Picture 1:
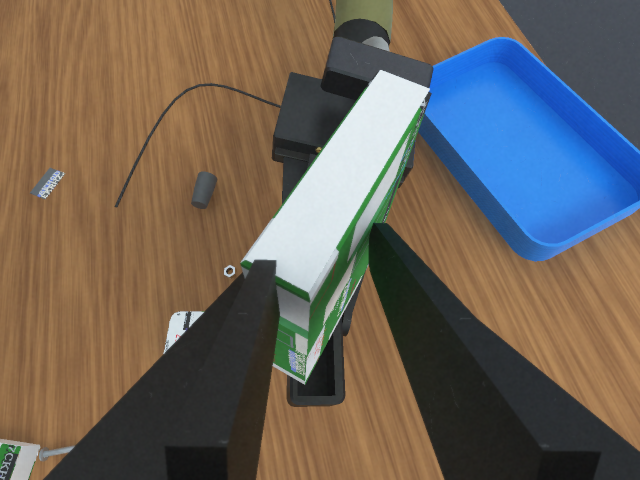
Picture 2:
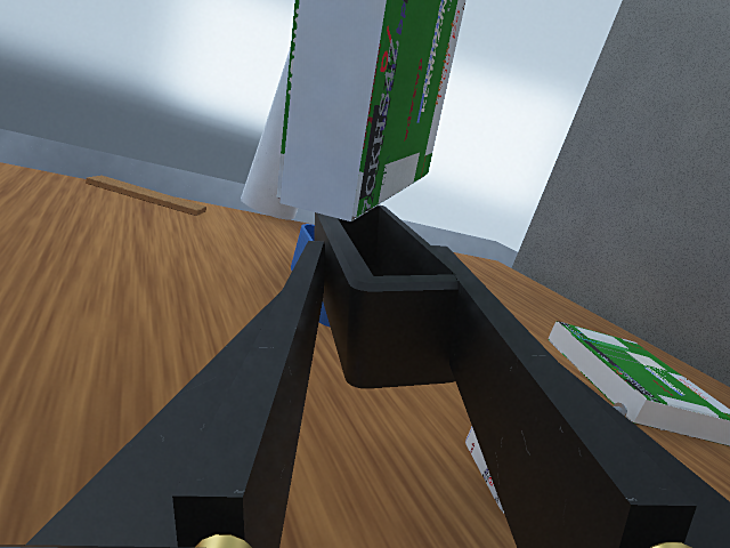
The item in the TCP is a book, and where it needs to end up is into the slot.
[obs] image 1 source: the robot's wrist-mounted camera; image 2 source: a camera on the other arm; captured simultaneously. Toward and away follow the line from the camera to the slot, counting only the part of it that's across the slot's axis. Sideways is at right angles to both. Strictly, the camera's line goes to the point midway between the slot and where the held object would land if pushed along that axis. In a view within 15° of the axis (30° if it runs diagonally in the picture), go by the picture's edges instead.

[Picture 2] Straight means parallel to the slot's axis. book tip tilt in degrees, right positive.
-7

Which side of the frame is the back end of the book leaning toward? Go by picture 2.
Right

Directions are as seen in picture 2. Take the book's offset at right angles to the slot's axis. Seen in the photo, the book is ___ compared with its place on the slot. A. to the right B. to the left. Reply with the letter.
B

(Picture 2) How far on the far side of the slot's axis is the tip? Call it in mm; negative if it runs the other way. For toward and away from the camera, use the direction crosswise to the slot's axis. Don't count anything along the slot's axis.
-4

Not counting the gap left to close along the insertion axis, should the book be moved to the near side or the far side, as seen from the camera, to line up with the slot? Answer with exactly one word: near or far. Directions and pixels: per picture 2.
far

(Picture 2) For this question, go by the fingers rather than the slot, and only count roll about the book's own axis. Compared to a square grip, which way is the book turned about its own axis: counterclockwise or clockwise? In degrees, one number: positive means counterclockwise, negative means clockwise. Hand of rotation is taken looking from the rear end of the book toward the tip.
-28

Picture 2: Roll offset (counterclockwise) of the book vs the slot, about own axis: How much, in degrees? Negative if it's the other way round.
-30

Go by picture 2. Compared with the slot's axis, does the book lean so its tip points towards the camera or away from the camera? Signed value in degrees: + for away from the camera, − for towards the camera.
3
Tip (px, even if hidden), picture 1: (325, 308)
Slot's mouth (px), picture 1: (315, 320)
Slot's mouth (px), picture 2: (377, 231)
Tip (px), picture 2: (370, 186)
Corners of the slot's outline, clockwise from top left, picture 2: (329, 205), (379, 206), (455, 274), (373, 276)
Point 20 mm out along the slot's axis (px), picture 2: (381, 167)
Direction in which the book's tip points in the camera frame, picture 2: [-0.16, 0.91, 0.38]
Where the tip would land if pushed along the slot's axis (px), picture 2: (367, 234)
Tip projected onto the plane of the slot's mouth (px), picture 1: (321, 315)

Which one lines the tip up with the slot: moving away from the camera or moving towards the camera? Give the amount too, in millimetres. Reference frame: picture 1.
Towards, 4 mm

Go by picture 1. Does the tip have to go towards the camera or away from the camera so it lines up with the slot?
Towards
